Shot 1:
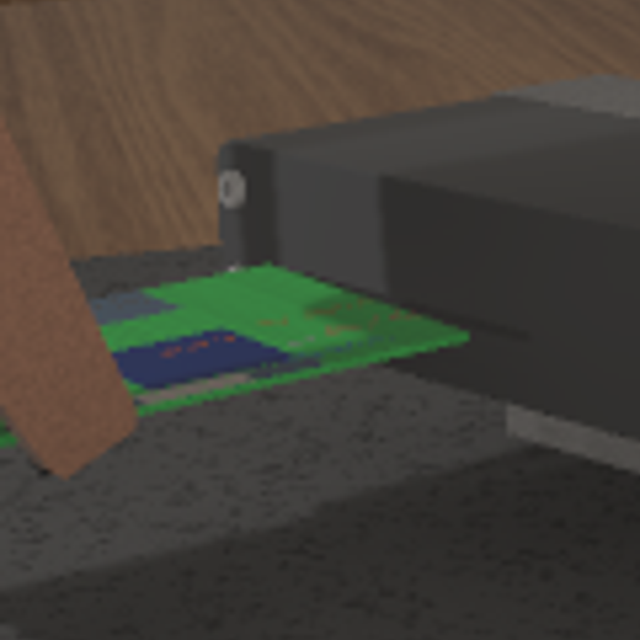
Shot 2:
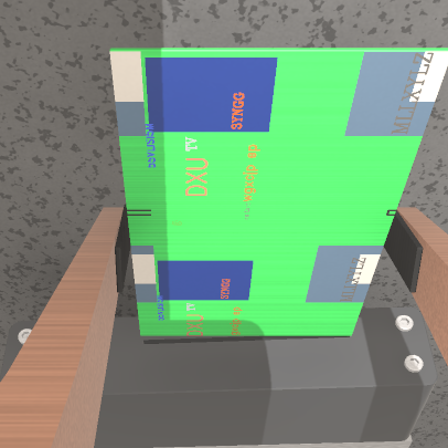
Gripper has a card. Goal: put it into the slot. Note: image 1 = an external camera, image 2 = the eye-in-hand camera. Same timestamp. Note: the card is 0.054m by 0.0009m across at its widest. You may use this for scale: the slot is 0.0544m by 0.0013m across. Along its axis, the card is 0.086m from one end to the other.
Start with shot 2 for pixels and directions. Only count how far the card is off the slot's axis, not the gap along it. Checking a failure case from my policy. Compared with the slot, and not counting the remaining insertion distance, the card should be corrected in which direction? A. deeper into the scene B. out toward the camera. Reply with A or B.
A

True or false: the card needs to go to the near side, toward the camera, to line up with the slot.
False

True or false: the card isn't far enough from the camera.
True

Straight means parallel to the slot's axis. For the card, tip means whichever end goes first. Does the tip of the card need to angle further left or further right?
Further right

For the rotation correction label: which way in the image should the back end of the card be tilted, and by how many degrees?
Left, 4°

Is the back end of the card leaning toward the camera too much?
No

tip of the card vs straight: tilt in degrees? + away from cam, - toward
-2°
